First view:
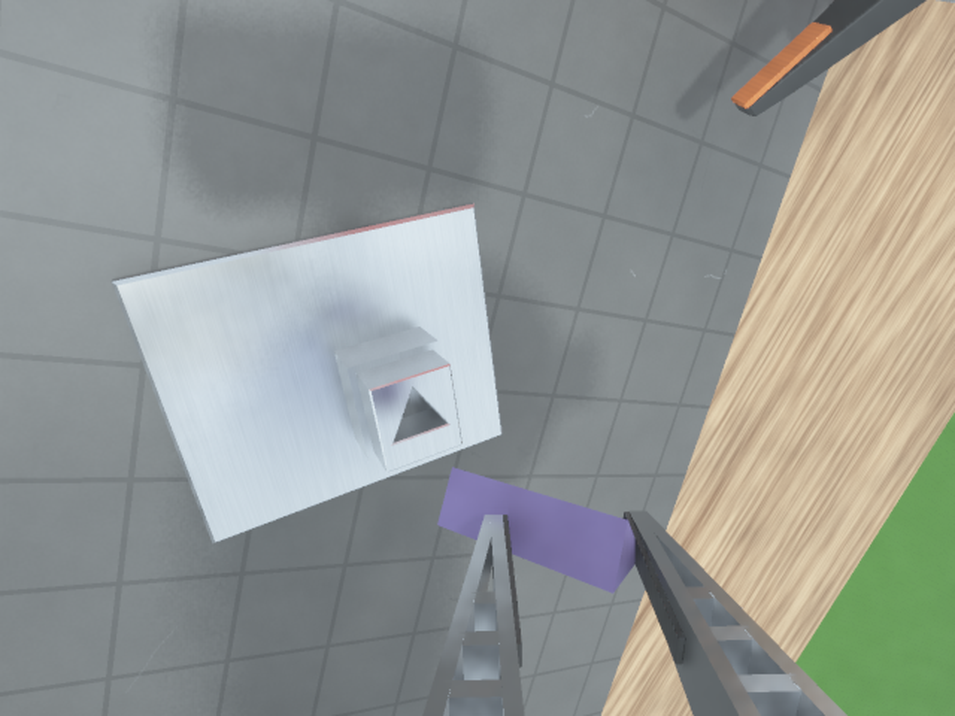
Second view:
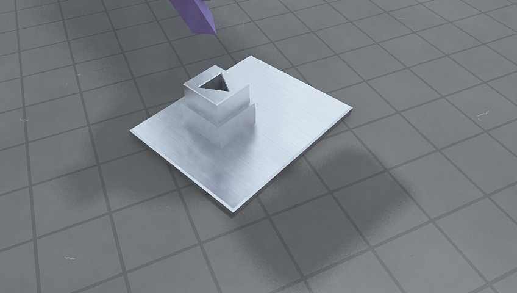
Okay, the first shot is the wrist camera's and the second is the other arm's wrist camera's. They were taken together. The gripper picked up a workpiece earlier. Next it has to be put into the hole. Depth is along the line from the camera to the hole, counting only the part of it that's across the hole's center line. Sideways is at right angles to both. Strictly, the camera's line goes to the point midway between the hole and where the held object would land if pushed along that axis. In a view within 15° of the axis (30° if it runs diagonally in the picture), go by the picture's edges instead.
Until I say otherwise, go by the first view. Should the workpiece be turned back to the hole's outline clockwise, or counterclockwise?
counterclockwise

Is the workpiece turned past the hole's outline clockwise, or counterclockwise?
clockwise

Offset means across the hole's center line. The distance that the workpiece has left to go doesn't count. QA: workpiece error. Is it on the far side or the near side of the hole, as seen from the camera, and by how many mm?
Far side, 3.9 mm

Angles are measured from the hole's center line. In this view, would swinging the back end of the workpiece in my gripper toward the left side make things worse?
No

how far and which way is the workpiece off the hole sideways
5.0 mm left

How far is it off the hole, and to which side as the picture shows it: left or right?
5.0 mm to the left
